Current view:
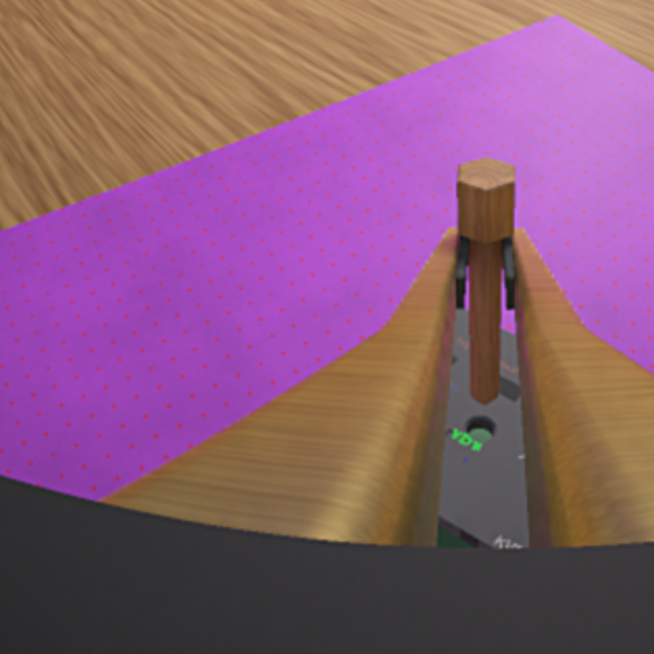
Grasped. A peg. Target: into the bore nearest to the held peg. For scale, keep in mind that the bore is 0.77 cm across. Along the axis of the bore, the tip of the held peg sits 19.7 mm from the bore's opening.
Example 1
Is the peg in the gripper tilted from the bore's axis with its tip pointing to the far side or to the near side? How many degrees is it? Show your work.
If it were straight, the peg would be seen about 30° from end-on
It's seen about 40° from end-on
Its back end leans 40 - 30 = 10° to the far side, so its tip points to the near side
Answer: 10 degrees to the near side

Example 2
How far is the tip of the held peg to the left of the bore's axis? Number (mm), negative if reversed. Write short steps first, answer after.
Tip at (484,402), bore at (480,429)
Gap along the axis ≈ 19.7 mm
Pushed straight in, it lands at (482,437)
Its miss has a component of 2.5 px right
Scale that way ≈ 3.63 px/mm
Offset = 2.5 / 3.63 = 0.7 mm
Answer: -0.7

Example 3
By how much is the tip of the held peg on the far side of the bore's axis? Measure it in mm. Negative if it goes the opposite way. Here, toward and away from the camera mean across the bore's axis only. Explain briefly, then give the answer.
Tip at (484,402), bore at (480,429)
Gap along the axis ≈ 19.7 mm
Pushed straight in, it lands at (482,437)
Its miss has a component of 7.7 px to the near side
Scale that way ≈ 3.04 px/mm
Offset = 7.7 / 3.04 = 2.5 mm
Answer: -2.5

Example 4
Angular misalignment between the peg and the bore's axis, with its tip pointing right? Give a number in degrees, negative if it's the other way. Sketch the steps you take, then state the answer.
Tip at (484,402)
50 mm back along its center line: (485,256)
If it were straight, that would be at (491,283)
The difference has a component of 7.5 px left
At about 4.72 px/mm, that's 7.5 / 4.72 = 1.6 mm
Its back end leans asin(1.6 / 50) = 2° that way, so its tip points right
Answer: +2

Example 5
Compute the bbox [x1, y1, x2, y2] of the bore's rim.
[466, 417, 494, 440]
